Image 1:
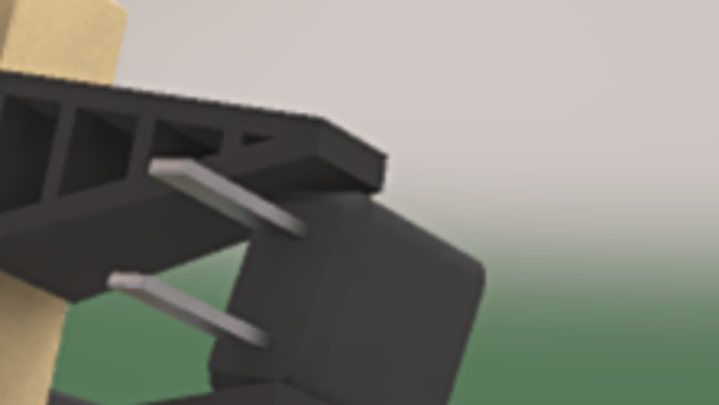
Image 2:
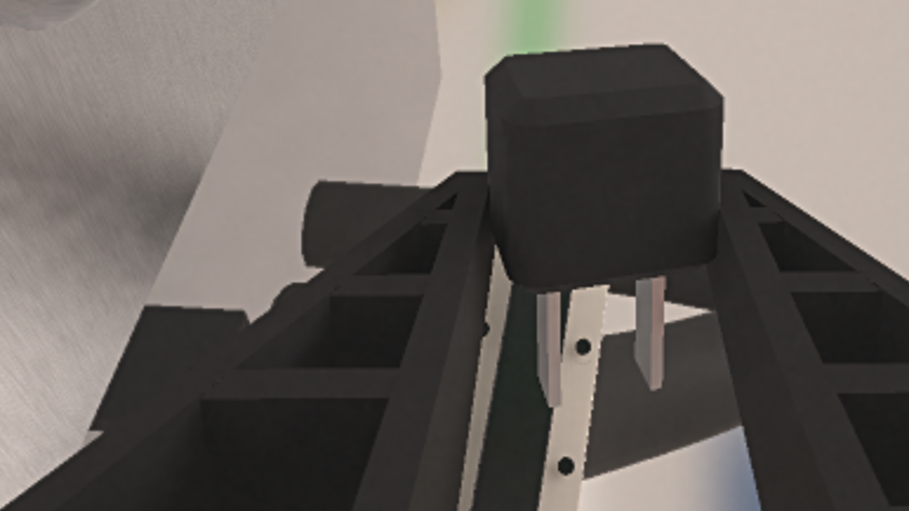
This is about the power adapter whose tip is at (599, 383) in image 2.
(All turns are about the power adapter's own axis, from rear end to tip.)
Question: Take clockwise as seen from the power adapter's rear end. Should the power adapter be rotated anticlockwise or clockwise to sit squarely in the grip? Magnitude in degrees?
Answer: Clockwise, 14 deg
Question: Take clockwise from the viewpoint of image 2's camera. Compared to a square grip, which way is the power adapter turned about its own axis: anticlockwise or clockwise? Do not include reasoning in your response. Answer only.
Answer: Anticlockwise
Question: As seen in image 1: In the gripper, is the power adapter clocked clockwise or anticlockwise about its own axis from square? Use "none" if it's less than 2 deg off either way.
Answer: Clockwise
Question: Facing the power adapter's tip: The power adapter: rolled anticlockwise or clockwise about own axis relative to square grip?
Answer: Clockwise
